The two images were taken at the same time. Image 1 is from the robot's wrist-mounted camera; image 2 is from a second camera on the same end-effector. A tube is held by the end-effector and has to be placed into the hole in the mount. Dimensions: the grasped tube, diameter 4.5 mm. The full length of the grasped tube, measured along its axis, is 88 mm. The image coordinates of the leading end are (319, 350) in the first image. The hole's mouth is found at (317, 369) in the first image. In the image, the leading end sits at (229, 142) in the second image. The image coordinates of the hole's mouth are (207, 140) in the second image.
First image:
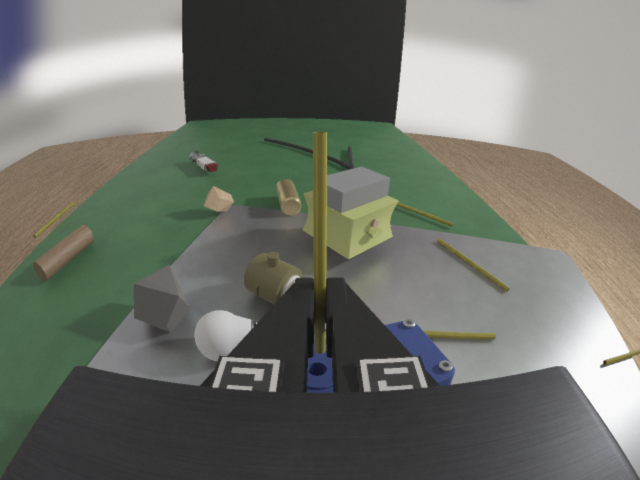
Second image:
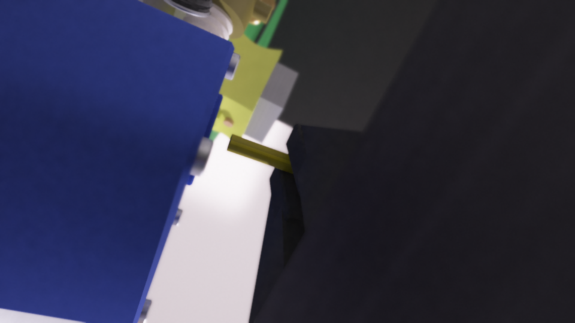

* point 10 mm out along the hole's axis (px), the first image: (317, 351)
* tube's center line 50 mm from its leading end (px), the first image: (319, 242)
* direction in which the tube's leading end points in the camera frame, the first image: [0.00, 0.92, 0.39]
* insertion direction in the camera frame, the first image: [0.00, 0.92, 0.39]
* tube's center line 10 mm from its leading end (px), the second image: (266, 155)
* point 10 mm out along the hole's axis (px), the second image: (249, 155)
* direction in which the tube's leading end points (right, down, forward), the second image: [-0.91, -0.32, -0.27]
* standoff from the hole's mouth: 5.2 mm
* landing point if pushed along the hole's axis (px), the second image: (209, 135)
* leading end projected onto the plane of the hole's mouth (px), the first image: (319, 359)
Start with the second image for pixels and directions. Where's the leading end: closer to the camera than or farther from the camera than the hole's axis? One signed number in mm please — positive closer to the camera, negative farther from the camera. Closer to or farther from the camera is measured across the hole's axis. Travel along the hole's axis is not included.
-6.1
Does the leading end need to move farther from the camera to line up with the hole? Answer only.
no
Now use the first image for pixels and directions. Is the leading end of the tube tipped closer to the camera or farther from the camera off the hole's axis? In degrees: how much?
0 degrees
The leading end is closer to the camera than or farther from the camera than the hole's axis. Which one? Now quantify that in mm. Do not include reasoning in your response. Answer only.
farther, 6.1 mm
